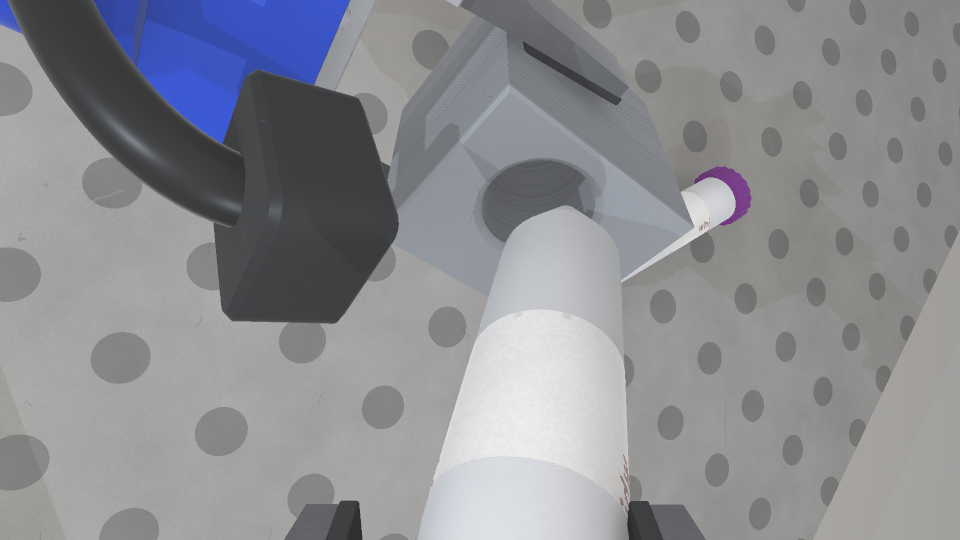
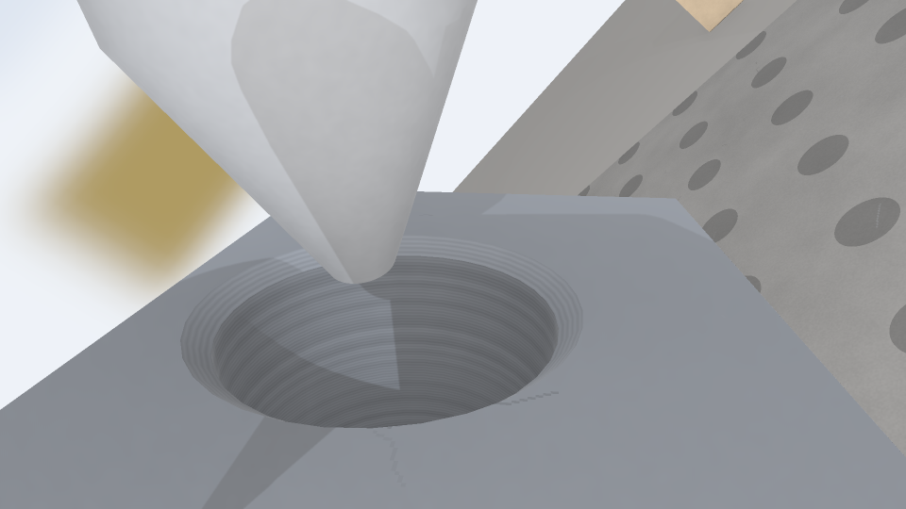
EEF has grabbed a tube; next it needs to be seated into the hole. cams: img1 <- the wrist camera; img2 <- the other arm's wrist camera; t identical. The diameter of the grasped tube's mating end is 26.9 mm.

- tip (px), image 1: (566, 217)
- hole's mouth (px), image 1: (538, 213)
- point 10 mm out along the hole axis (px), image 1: (540, 238)
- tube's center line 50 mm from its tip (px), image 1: (550, 335)
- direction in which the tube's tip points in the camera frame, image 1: [0.18, -0.53, 0.83]
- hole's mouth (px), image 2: (389, 300)
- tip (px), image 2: (362, 261)
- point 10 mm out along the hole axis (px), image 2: (382, 192)
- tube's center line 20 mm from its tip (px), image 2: (312, 60)
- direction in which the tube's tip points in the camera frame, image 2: [0.09, 0.79, 0.60]
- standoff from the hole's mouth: 1.1 mm
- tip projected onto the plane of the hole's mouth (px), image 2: (362, 271)
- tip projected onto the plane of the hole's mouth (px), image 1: (565, 214)
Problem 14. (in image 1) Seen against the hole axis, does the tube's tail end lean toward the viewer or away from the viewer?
toward
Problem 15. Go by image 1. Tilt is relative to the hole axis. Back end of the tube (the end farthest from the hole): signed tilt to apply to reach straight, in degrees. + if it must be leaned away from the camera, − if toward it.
14°
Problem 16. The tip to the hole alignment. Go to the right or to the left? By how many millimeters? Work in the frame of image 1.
left, 7.0 mm
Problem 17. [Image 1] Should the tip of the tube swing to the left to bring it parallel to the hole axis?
yes
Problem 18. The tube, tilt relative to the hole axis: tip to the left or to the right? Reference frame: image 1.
right
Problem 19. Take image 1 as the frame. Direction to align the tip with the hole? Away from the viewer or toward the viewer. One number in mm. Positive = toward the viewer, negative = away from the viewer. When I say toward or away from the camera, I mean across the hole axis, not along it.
+1.8
